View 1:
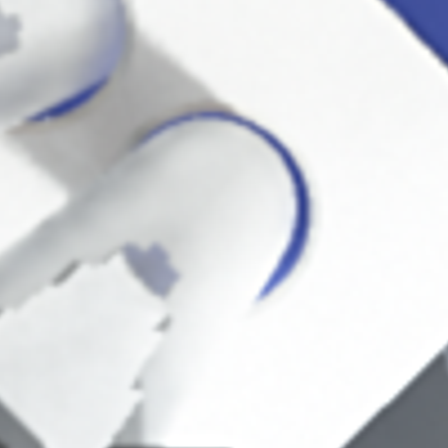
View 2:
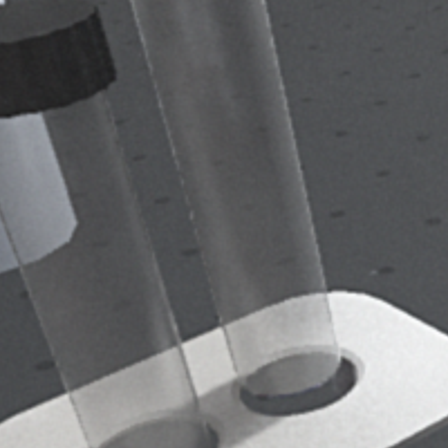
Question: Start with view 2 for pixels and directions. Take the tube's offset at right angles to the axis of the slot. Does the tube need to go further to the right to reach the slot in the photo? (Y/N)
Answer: Y
